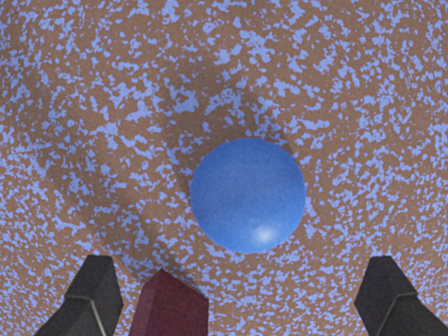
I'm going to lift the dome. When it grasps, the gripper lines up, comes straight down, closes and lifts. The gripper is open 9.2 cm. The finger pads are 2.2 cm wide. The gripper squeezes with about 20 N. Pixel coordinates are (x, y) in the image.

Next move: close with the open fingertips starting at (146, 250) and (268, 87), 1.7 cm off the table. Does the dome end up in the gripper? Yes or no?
No
